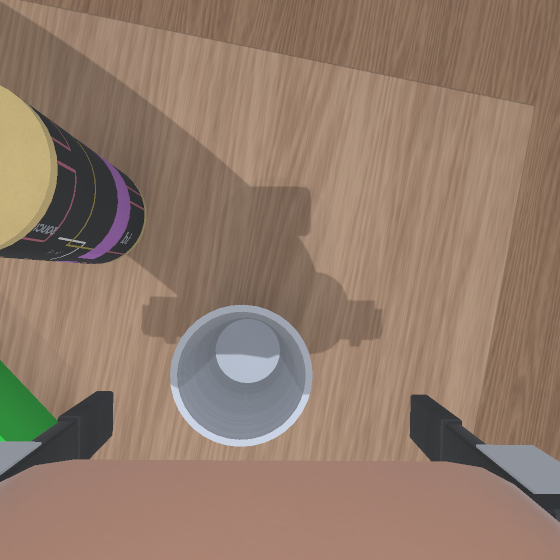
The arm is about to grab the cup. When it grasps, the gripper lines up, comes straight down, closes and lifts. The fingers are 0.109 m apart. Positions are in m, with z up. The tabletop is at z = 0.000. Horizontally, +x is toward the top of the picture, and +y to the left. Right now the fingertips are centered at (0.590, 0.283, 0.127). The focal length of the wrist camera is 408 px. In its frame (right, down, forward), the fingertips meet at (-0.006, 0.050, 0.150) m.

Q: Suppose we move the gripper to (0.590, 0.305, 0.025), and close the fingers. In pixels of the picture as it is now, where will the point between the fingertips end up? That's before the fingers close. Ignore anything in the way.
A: (228, 359)

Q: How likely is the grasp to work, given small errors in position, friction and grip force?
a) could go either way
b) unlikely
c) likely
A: c
